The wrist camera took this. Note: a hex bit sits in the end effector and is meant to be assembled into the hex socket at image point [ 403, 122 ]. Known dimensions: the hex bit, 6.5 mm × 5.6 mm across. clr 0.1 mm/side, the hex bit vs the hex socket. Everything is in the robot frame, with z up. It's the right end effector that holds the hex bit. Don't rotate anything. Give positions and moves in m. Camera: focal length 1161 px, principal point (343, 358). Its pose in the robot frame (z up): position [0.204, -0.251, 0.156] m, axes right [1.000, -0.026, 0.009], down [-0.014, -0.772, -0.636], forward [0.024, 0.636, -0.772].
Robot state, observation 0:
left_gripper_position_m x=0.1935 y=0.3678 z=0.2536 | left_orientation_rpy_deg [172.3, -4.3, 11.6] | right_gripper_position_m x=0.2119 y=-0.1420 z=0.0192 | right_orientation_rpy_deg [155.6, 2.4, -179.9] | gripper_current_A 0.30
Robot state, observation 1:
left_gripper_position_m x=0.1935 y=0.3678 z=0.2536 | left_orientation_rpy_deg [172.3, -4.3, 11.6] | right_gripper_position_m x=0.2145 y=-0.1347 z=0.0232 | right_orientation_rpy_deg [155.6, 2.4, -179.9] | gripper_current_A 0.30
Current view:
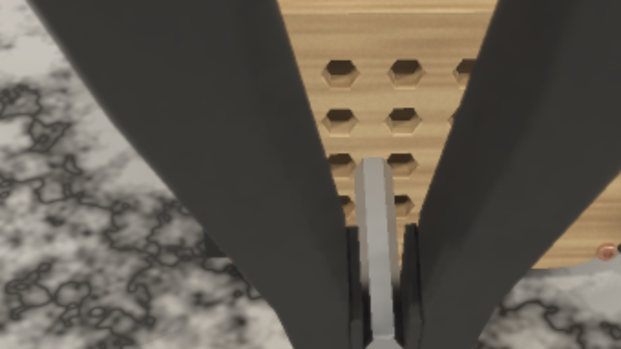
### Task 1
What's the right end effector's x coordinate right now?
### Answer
0.2145

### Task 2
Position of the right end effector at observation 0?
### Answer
x=0.2119 y=-0.1420 z=0.0192

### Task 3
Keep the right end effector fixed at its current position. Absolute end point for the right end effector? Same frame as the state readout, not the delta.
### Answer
x=0.2145 y=-0.1347 z=0.0232

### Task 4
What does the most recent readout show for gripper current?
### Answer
0.30 A
